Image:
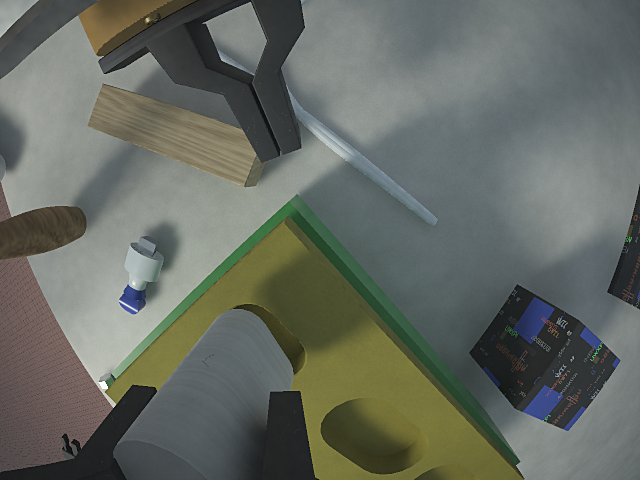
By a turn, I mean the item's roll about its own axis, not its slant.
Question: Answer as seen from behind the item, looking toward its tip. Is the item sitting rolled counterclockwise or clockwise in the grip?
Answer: counterclockwise
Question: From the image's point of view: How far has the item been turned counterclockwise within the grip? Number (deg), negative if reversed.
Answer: 27
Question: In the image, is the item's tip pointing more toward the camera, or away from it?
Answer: away
